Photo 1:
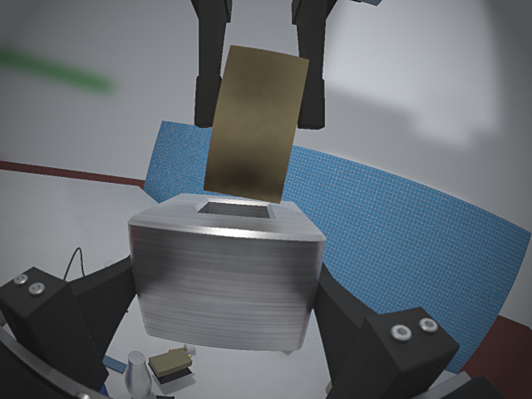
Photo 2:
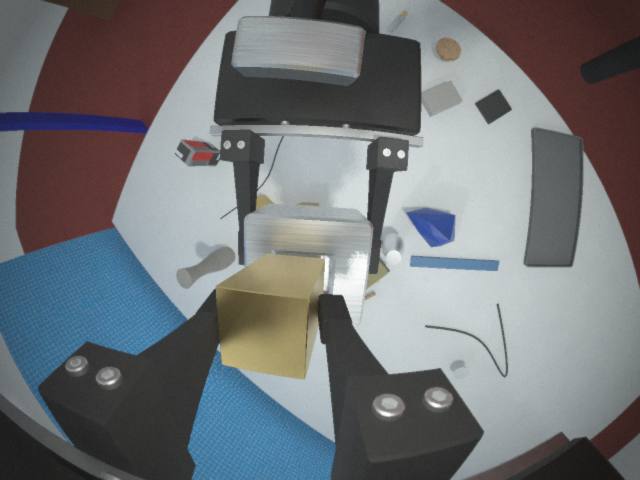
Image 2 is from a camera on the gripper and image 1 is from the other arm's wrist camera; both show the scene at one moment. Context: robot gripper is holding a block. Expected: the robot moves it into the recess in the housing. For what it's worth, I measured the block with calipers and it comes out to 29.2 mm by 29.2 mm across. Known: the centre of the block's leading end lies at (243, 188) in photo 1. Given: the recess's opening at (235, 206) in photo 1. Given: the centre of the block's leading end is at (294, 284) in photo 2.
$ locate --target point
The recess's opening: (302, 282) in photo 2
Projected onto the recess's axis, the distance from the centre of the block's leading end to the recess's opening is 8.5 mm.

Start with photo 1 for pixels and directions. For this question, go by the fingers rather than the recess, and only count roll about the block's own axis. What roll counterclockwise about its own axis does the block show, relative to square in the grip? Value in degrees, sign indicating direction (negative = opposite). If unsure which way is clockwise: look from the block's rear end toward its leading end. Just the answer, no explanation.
-1
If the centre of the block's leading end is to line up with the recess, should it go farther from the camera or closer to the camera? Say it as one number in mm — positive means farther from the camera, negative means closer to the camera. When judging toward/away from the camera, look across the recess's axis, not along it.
2.3
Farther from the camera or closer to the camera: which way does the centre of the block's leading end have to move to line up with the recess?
Farther
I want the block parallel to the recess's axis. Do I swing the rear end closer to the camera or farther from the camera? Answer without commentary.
Farther
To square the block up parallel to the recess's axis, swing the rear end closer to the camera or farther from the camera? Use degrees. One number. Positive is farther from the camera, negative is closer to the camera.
6
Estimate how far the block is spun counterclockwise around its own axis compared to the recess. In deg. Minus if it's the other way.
0
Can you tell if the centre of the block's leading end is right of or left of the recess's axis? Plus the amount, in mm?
3.2 mm right
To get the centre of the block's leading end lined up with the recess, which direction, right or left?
Left
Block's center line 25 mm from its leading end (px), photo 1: (254, 131)
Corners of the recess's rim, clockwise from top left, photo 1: (193, 211), (209, 198), (266, 202), (271, 217)
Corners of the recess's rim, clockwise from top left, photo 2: (274, 253), (332, 256), (328, 308), (274, 304)
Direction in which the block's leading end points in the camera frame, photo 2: [0.10, -0.13, 0.99]
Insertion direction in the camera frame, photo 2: [0.01, -0.24, 0.97]
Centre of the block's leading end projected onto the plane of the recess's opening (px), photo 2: (296, 278)
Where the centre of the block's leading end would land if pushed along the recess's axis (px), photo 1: (242, 208)
